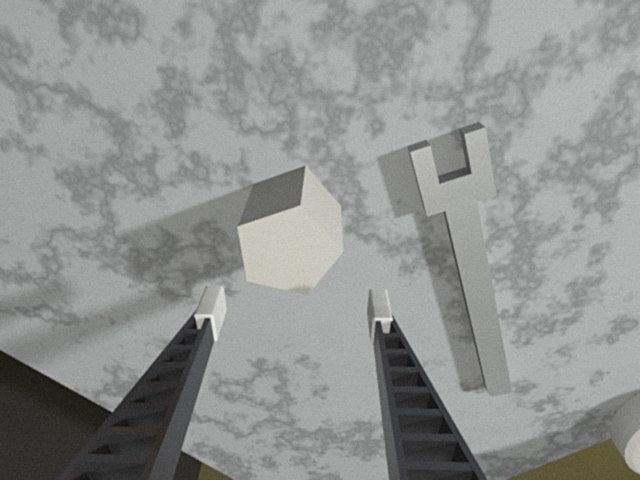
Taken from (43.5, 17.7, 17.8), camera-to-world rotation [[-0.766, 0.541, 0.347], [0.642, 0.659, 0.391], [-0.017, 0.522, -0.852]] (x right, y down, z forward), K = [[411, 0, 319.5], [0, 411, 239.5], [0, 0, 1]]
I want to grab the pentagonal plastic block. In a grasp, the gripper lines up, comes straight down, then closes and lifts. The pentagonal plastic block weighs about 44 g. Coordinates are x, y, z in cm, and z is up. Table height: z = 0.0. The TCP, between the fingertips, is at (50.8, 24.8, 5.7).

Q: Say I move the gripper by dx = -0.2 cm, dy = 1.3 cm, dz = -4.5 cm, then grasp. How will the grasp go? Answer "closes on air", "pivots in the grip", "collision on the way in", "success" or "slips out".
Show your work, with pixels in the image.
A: Open fingertips: (267, 253) and (379, 255)
Their height above the table: 1.2 cm
Way in: a finger hits the pentagonal plastic block at (256, 279).
Answer: collision on the way in
